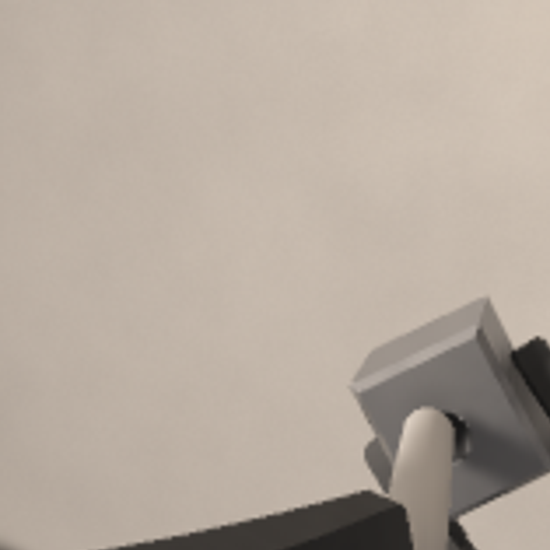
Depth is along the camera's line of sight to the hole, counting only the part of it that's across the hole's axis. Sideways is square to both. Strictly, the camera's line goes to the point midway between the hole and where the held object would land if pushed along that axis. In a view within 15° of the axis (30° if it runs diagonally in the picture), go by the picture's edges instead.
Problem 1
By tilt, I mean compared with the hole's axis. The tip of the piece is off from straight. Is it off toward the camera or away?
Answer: away
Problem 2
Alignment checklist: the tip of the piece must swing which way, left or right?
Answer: right
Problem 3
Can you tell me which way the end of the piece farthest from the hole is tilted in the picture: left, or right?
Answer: Right
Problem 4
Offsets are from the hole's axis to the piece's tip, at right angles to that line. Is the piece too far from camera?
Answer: No
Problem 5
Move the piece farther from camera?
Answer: Yes
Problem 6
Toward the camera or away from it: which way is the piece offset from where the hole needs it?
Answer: Toward
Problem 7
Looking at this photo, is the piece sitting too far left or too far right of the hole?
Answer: It's sitting too far left.
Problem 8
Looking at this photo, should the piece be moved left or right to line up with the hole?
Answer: It should be moved right.
